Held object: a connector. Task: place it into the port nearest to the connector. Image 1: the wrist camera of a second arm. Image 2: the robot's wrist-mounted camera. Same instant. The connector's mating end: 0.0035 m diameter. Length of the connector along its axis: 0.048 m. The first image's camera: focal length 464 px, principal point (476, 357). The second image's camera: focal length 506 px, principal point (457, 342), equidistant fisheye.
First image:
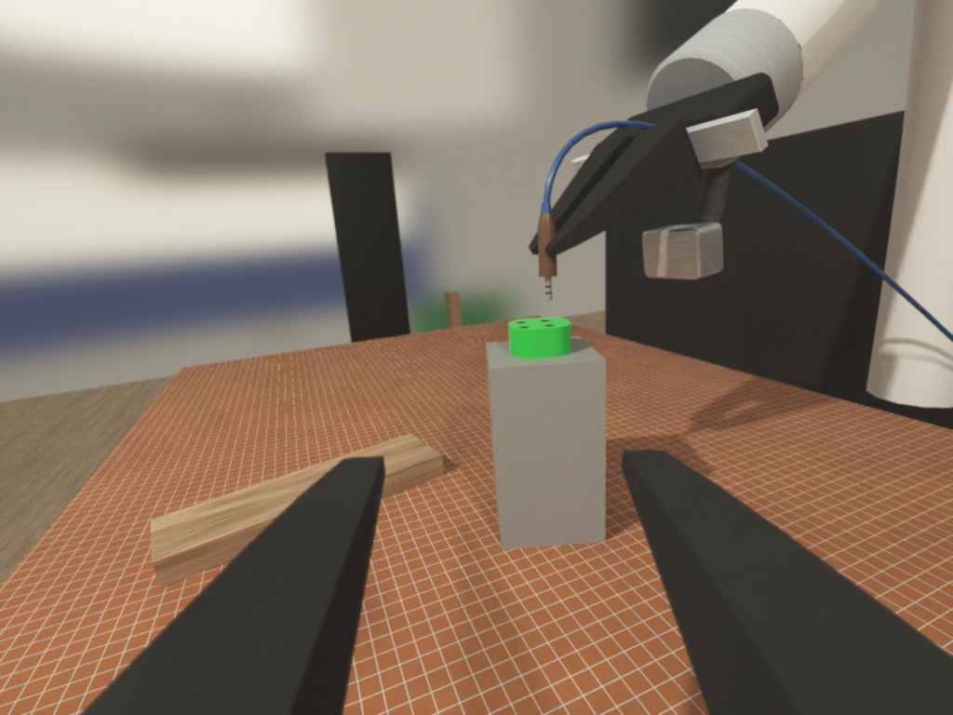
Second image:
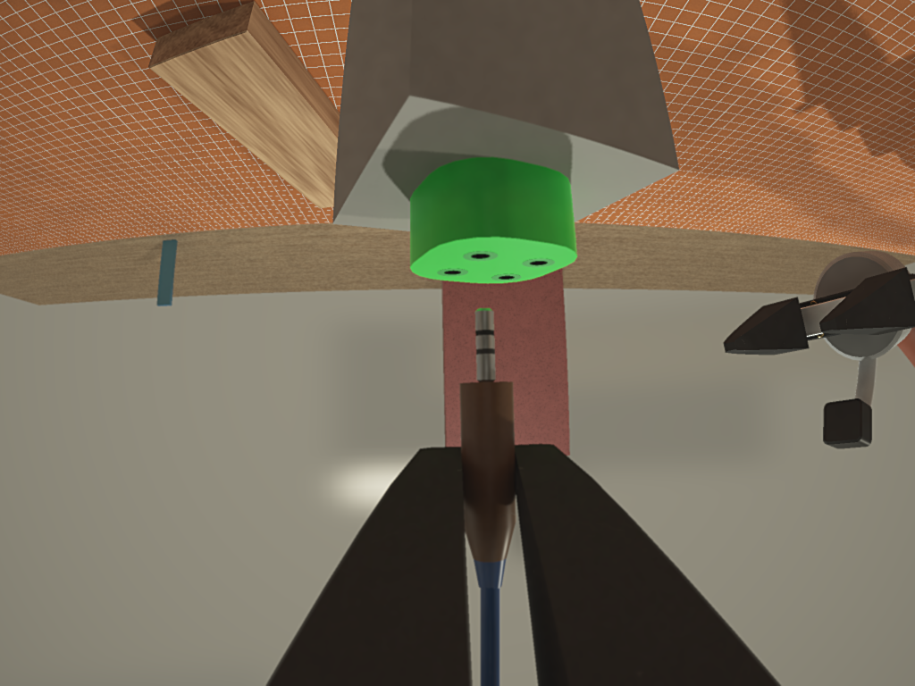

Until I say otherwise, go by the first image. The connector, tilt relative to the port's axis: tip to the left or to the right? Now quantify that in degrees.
0 deg
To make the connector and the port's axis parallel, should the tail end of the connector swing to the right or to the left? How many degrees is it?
0 deg
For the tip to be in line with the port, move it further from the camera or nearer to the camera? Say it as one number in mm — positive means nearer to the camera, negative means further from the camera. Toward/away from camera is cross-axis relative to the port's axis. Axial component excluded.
1
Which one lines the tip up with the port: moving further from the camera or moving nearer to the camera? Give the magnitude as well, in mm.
1 mm nearer
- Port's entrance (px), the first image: (545, 320)
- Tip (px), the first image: (548, 300)
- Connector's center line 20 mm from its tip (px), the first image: (547, 265)
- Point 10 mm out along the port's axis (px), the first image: (544, 303)
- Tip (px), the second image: (484, 309)
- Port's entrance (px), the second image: (480, 256)
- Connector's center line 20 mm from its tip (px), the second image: (487, 414)
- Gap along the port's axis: 11 mm
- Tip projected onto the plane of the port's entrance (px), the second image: (482, 252)
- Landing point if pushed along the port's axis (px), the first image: (549, 320)
